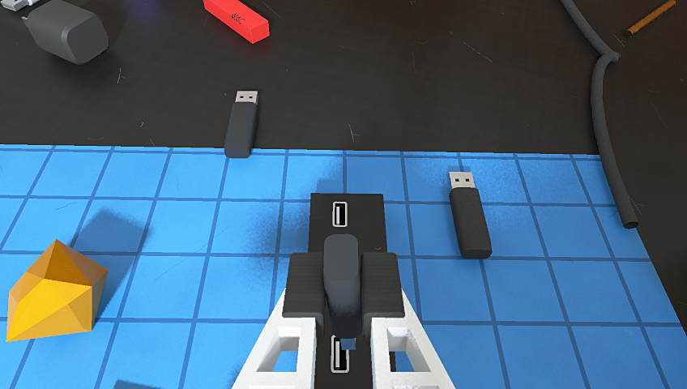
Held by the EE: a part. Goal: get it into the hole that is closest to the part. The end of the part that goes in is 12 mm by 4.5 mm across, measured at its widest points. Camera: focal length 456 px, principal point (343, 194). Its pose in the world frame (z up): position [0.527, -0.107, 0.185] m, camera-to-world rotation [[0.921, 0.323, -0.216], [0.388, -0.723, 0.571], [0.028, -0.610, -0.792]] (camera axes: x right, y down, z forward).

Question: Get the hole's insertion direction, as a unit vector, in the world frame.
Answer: [0.00, 0.00, -1.00]
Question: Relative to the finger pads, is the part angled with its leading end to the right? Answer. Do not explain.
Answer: yes
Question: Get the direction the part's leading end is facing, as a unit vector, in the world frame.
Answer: [0.08, 0.02, -1.00]
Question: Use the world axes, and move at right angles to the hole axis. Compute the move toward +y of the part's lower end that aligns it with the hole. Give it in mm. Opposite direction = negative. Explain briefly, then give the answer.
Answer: Move to the right ≈ -2.4 mm, along [0.95, 0.31, 0.00]
Move further from the camera ≈ 1.6 mm, along [-0.31, 0.95, 0.00]
y: -2.4 × 0.31 + 1.6 × 0.95 = 0.8 mm
Answer: +0.8
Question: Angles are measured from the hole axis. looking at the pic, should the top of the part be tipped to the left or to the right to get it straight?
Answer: right
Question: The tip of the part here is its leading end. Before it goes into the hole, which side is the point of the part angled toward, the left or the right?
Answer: It's angled toward the right.
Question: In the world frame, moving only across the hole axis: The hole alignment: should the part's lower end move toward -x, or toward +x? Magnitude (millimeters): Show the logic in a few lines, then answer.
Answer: Move to the right ≈ -2.4 mm, along [0.95, 0.31, 0.00]
Move further from the camera ≈ 1.6 mm, along [-0.31, 0.95, 0.00]
x: -2.4 × 0.95 + 1.6 × -0.31 = -2.8 mm
Answer: 2.8 mm -x
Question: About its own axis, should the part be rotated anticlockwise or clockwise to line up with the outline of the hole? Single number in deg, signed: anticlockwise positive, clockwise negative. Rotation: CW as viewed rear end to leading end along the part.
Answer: 0
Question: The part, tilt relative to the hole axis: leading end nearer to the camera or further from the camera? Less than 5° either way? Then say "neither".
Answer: neither
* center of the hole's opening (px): (340, 353)
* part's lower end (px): (348, 331)
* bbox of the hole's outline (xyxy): [333, 337, 346, 370]
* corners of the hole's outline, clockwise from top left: (333, 337), (346, 337), (346, 370), (333, 370)
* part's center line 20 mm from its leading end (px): (345, 305)
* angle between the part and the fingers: 73°
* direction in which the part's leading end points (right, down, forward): [0.05, 0.62, 0.78]
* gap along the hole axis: 26.6 mm
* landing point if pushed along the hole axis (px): (345, 358)
